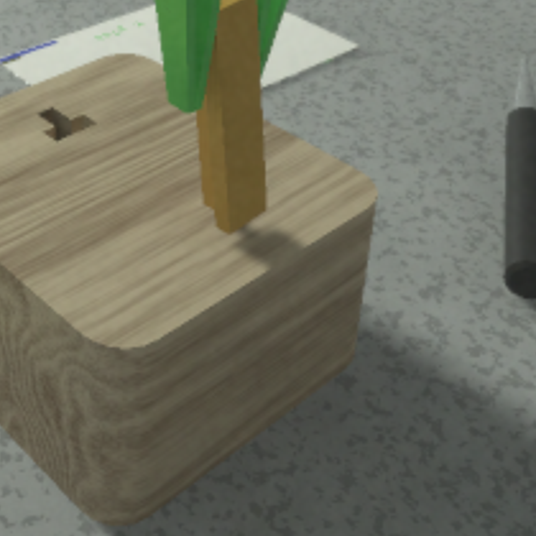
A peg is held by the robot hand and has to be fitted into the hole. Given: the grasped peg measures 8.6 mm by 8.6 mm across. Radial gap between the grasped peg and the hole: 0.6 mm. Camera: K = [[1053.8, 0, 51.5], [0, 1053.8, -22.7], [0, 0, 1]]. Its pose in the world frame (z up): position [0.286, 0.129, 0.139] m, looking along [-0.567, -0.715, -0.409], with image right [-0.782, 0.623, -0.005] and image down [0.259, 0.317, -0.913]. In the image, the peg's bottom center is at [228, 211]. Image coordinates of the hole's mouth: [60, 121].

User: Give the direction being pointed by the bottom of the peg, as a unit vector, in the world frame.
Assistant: [-0.08, 0.08, -0.99]
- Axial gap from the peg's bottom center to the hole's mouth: 2 mm
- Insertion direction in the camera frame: [0.01, 0.91, 0.41]
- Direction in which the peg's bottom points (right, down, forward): [0.12, 0.91, 0.39]
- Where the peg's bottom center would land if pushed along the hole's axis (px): [227, 221]

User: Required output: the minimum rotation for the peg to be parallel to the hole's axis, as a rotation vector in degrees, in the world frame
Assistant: [-5, -5, 0]

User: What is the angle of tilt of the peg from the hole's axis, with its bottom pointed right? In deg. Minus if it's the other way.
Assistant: 7

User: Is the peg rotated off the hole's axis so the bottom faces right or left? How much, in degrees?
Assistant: Right, 7 degrees
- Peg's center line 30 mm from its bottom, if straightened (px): [241, 43]
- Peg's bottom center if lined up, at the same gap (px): [60, 112]
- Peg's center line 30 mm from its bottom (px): [217, 43]

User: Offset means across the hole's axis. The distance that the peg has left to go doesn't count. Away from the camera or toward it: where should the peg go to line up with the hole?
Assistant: Away from it

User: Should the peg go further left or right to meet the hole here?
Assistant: left
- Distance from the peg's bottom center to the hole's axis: 40 mm
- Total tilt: 7 degrees
